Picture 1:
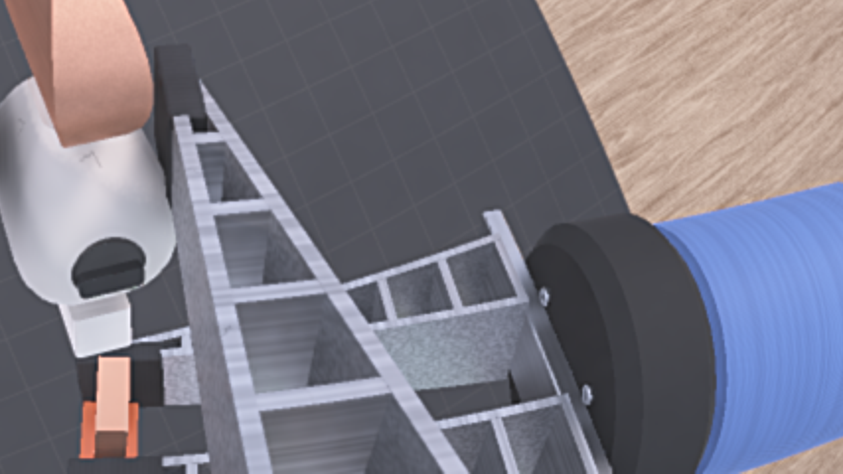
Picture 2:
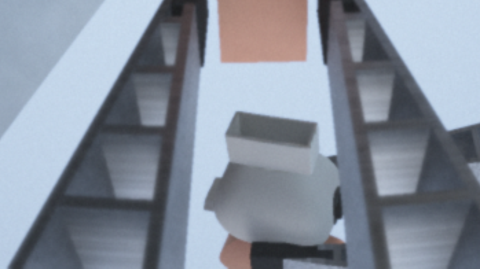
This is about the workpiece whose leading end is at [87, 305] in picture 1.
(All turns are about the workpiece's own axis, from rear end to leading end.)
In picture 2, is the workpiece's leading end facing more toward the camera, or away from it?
Toward
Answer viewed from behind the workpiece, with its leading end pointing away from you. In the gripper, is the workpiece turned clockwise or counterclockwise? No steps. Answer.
Counterclockwise
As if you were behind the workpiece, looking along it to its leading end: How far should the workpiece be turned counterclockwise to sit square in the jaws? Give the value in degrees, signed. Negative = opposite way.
-13
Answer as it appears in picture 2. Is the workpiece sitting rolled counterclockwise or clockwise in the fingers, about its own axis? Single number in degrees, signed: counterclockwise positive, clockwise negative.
-13
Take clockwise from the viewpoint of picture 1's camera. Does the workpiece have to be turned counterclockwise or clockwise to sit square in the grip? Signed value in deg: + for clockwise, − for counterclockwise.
+13
